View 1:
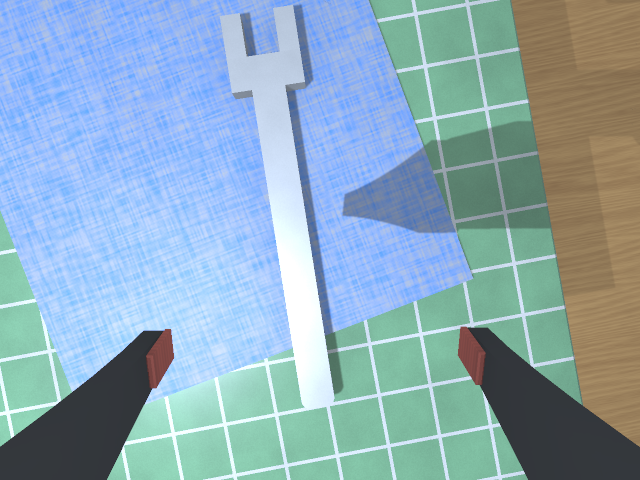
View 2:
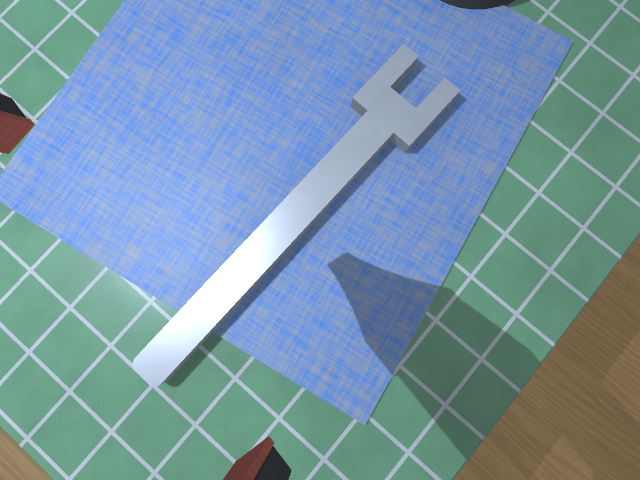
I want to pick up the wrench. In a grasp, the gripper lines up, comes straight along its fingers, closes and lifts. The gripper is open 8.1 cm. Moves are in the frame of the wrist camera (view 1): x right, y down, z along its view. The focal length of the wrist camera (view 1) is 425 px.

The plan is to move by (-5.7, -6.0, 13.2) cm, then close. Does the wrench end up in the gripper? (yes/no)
no
